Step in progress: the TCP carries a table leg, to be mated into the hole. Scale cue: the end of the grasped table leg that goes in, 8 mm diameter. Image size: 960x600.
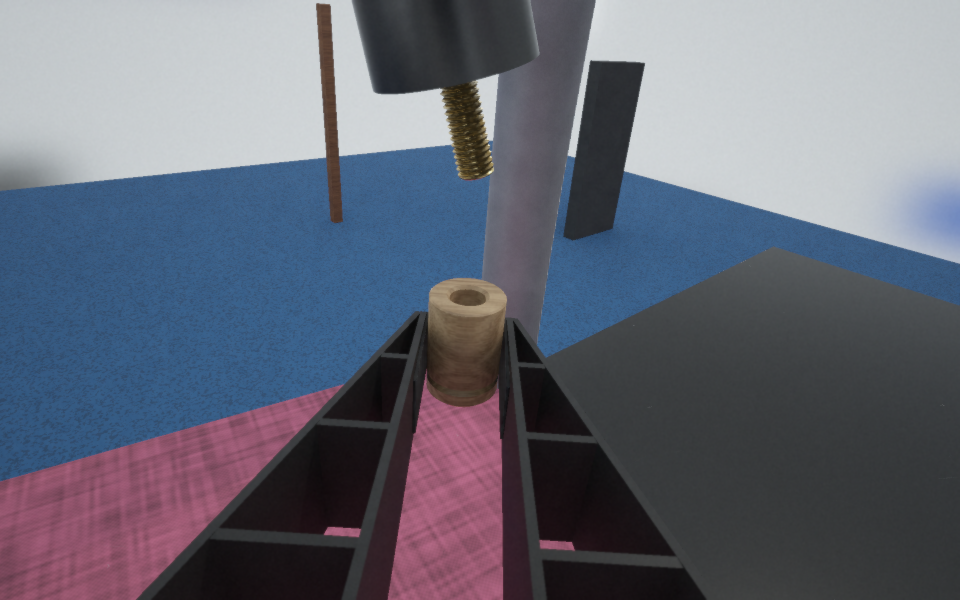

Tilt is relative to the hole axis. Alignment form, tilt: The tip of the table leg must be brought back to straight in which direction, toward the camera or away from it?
The tip must be brought back 3° toward the camera.
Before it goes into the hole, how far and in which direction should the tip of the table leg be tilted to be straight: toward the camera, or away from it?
3° toward the camera
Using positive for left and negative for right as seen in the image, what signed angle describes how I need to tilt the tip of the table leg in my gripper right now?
15°
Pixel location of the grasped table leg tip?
(476, 173)
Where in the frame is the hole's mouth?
(468, 295)
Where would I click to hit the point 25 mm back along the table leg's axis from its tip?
(450, 47)
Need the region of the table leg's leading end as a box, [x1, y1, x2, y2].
[459, 167, 494, 180]
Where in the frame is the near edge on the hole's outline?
(467, 304)
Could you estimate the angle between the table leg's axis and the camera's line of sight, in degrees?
72 deg
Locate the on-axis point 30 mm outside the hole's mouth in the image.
(477, 173)
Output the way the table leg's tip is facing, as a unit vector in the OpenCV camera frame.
[0.19, 0.83, 0.53]
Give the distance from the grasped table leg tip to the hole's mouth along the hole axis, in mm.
29.9 mm
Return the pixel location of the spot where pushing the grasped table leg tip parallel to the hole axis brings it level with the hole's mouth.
(467, 295)
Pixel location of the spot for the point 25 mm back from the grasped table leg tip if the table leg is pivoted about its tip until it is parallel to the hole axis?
(486, 44)
